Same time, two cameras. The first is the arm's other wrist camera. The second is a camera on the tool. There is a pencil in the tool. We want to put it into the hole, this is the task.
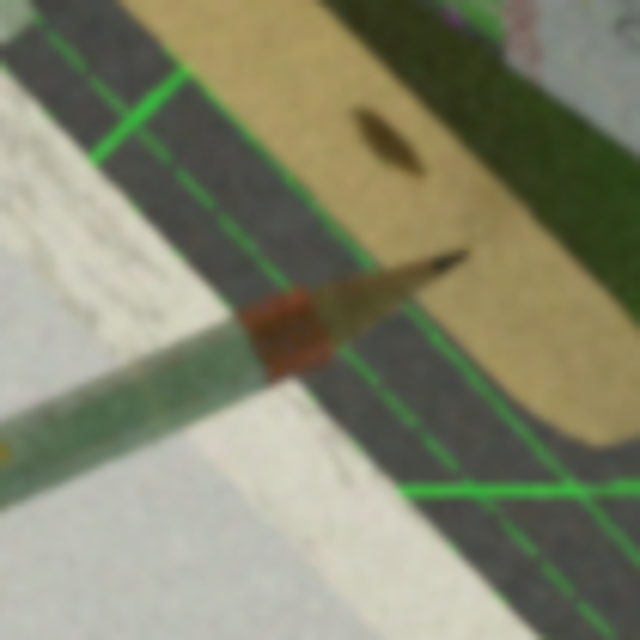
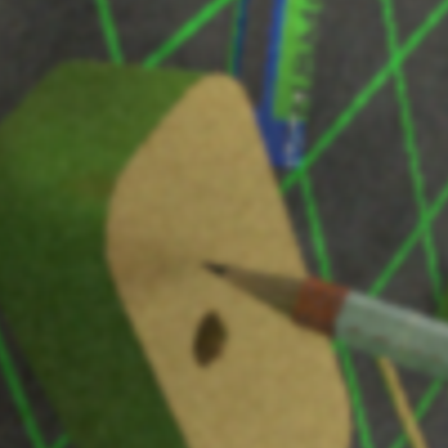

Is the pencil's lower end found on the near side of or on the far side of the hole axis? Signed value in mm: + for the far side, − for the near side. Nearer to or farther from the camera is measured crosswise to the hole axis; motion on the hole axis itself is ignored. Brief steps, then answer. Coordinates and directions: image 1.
Image 1: leading end at (468, 252), hole at (387, 145)
Image 2: leading end at (201, 263), hole at (210, 339)
Let g be the gap along the axis, d the offset away from image 1's camera, and s the offset downward in image 1
s ≈ 11.3 mm
In image 1 it looks 1.4 mm out along the axis: 0.94 g + 0.34 d - 0.01 s = 1.4
In image 2 it looks -9.8 mm across the axis (down is positive): -0.8 d - 0.61 s = -9.8
Solving: g = 0.3 mm, d = 3.6 mm
So: 3.6
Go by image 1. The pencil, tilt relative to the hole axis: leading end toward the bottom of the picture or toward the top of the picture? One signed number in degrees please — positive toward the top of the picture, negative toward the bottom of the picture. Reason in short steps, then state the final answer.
Leading end at (468, 252)
30 mm back along its center line: (149, 399)
If it were straight, that would be at (224, 500)
The difference has a component of 125.0 px toward the top of the picture
At about 12.17 px/mm, that's 125.0 / 12.17 = 10.3 mm
Its rear end leans asin(10.3 / 30) = 20° that way, so its leading end points toward the bottom of the picture
So: -20
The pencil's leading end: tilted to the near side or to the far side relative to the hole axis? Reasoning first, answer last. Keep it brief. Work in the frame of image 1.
If it were straight, the pencil would be seen about 71° from end-on
It's seen about 75° from end-on
Its rear end leans 75 - 71 = 4° to the far side, so its leading end points to the near side
So: near side
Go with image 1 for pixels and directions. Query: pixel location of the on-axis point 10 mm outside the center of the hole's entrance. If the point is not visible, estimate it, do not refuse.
(305, 225)
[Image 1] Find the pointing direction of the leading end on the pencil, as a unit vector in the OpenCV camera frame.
[0.90, -0.40, 0.14]
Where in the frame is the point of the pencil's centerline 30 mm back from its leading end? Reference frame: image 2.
(408, 339)
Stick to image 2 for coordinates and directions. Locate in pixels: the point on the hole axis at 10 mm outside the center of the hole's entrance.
(272, 352)
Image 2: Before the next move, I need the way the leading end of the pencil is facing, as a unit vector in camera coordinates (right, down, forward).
[-0.94, -0.31, 0.10]
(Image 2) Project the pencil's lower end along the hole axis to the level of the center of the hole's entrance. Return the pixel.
(199, 263)
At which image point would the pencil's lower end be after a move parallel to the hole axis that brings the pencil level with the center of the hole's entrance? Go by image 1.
(470, 250)
